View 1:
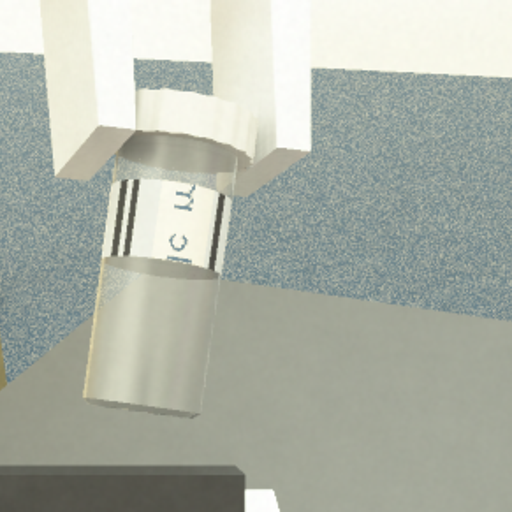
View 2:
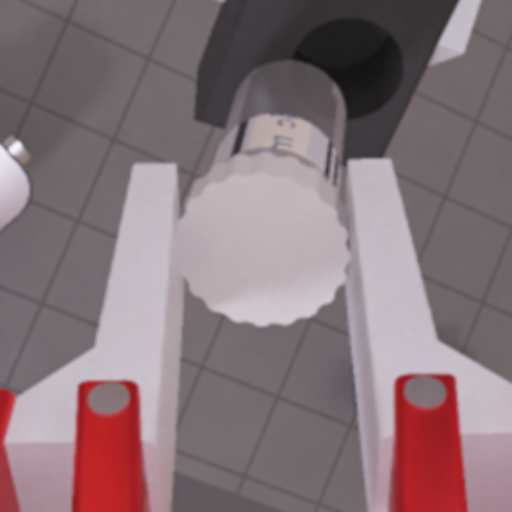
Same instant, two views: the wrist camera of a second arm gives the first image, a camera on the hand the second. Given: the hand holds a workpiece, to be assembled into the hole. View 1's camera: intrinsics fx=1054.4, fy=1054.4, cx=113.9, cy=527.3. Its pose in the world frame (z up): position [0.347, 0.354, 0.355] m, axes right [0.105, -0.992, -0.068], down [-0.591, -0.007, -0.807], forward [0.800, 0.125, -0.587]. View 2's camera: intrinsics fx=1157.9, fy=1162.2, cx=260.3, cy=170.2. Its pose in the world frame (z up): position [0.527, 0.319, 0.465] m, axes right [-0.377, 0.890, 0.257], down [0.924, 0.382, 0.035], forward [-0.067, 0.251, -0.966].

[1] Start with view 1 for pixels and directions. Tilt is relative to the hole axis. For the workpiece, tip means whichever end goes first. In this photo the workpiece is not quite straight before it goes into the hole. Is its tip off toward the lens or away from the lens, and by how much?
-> Away from the lens, 3°
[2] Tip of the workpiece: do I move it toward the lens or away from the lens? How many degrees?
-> Toward the lens, 3°
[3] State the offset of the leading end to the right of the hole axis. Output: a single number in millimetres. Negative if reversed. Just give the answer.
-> 9
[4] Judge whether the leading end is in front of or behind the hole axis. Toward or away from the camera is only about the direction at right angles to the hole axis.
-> Behind
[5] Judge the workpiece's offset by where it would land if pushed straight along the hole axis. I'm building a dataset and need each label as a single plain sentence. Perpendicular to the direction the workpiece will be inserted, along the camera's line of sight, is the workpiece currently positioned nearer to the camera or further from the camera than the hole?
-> It is positioned further from the camera.
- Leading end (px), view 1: (140, 411)
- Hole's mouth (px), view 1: (86, 465)
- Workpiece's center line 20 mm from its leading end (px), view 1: (157, 292)
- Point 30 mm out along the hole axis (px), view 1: (86, 280)
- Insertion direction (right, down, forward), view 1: [0.00, 1.00, 0.06]
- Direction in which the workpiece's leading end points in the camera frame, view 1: [-0.14, 0.98, 0.10]
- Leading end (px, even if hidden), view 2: (289, 111)
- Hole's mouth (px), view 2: (346, 70)
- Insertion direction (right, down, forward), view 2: [-0.01, -0.53, 0.85]
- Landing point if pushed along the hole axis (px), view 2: (288, 86)
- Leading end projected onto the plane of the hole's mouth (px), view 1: (140, 465)
